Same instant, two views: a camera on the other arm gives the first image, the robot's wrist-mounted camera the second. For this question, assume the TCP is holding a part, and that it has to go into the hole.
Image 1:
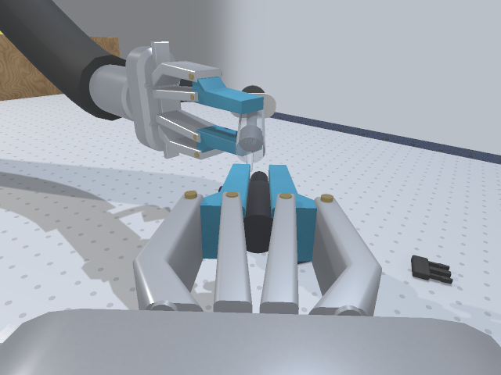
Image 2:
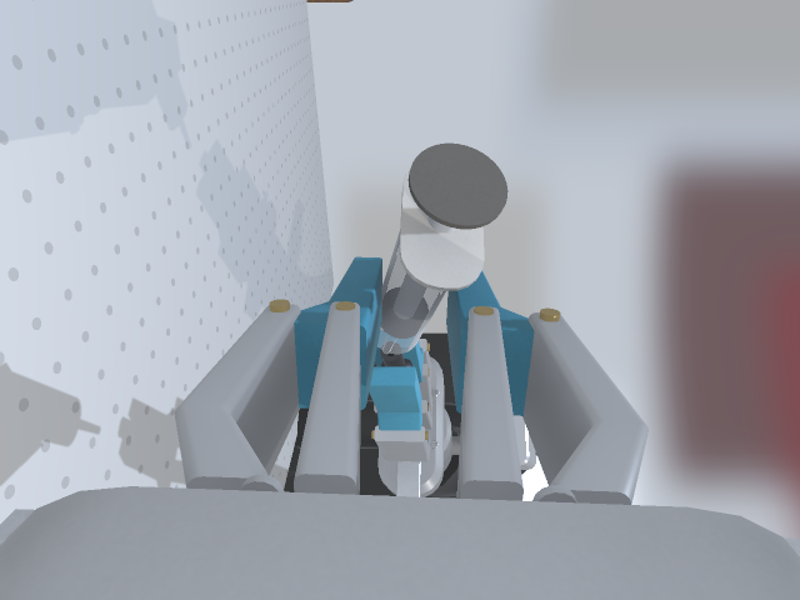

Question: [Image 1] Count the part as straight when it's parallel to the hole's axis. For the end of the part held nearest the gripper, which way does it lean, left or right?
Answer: left
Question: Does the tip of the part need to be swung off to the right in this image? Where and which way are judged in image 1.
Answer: No.
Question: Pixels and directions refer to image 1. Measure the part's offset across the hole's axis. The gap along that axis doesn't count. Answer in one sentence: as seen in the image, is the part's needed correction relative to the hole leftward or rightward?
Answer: Its needed correction is rightward.
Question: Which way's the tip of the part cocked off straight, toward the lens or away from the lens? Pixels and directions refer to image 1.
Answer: Away
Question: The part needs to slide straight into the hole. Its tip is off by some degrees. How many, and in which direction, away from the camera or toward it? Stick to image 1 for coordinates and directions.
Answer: 16 degrees, away from the camera.
